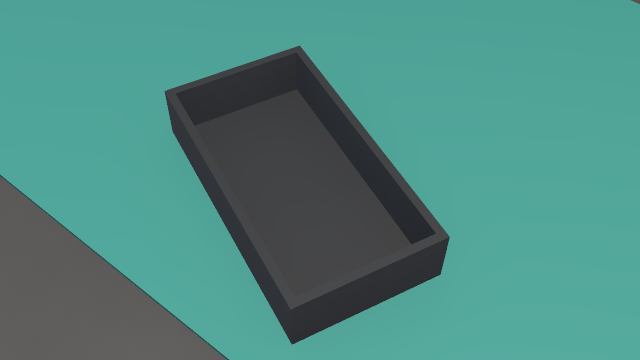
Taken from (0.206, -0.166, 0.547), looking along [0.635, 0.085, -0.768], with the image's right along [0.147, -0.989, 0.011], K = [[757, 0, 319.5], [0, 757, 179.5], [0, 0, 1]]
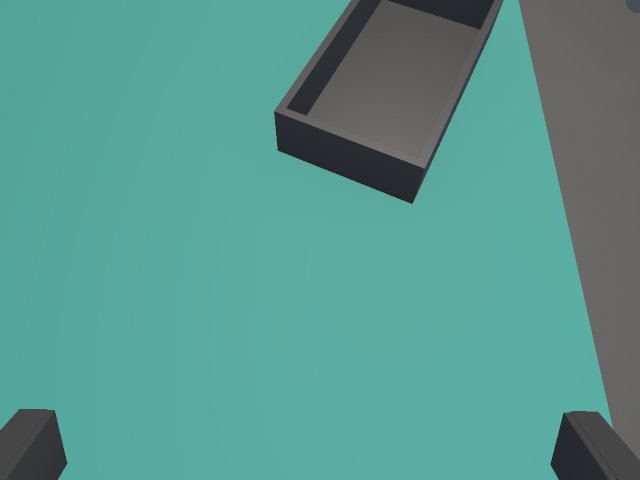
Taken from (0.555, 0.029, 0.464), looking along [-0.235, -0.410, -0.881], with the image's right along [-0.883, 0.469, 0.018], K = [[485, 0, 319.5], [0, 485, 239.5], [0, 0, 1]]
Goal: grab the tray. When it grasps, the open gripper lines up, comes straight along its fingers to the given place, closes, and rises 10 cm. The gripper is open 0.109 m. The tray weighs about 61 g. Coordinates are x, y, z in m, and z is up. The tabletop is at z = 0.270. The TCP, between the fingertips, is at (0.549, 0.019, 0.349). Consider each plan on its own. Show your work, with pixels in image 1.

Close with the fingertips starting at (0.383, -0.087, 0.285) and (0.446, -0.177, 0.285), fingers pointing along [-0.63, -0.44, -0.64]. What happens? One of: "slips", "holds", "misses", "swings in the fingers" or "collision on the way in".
Open fingertips: (190, 236) and (412, 153)
Their height above the table: 0.015 m
Way in: clear.
The fingers overlap it by 0.028 m from their tips.
Width at the pads: 0.072 m
Once gripped, the pads press on it head-on.
Weight: about 61 g
Center of mass: (296, 184)
The pads can hold that.
Answer: holds

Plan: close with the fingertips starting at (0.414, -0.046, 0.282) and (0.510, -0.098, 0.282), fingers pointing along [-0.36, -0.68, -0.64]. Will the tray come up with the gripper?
Open fingertips: (120, 176) and (270, 50)
Their height above the table: 0.012 m
Way in: clear.
The fingers overlap it by 0.017 m from their tips.
They meet a corner or a slope.
That's too steep for friction to hold.
Answer: No.

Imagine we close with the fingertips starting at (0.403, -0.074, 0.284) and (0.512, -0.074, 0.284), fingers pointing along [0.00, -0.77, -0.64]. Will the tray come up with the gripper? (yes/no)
Open fingertips: (171, 199) and (227, 41)
Their height above the table: 0.014 m
Way in: clear.
The fingers overlap it by 0.021 m from their tips.
They meet a corner or a slope.
That's too steep for friction to hold.
Answer: no

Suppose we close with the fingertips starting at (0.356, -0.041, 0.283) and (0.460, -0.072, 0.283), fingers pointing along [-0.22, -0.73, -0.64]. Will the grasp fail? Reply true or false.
Open fingertips: (62, 279) and (200, 109)
Their height above the table: 0.013 m
Way in: a finger hits the tray at (187, 83).
Answer: true

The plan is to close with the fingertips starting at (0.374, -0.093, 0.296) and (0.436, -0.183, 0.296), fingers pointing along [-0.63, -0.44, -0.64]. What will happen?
Open fingertips: (195, 241) and (426, 154)
Their height above the table: 0.026 m
Way in: clear.
The fingers overlap it by 0.012 m from their tips.
Width at the pads: 0.071 m
Once gripped, the pads press on it head-on.
Weight: about 61 g
Center of mass: (296, 184)
The pads can hold that.
Answer: It's held firmly, and lifts cleanly.
